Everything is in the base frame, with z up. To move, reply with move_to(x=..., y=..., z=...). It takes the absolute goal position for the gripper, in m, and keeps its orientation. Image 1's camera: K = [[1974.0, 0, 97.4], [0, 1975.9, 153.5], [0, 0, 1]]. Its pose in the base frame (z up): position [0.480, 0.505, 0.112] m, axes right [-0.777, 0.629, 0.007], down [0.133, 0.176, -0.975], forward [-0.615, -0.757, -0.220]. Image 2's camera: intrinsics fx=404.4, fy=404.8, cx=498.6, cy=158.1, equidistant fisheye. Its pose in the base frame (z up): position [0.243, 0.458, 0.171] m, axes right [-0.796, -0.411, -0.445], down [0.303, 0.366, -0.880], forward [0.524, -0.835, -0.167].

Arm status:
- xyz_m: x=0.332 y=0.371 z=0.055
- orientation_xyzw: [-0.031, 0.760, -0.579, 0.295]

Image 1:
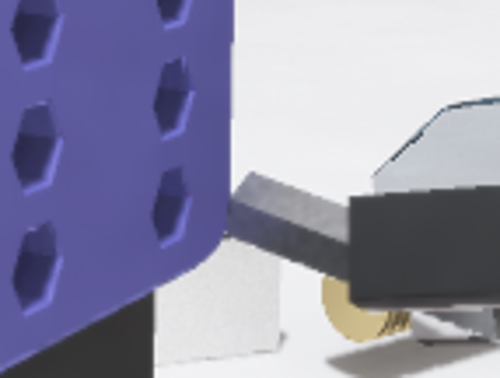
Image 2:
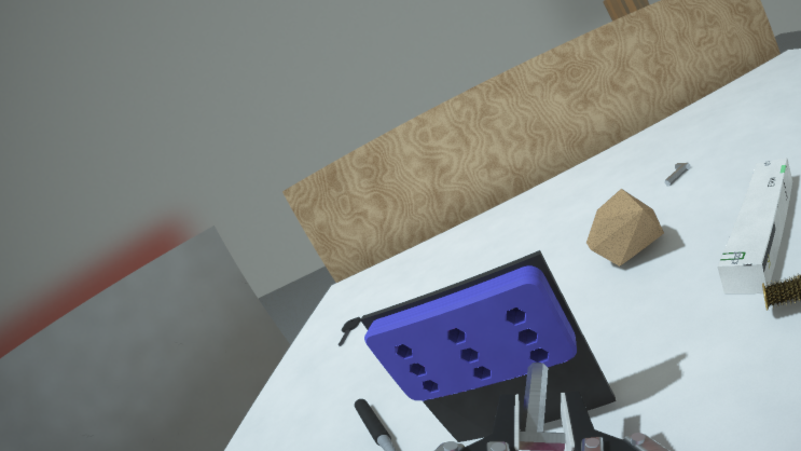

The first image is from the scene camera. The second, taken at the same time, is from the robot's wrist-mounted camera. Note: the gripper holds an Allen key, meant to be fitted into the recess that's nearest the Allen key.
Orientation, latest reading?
[-0.031, 0.760, -0.579, 0.295]

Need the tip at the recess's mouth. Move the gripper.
move_to(x=0.335, y=0.363, z=0.054)
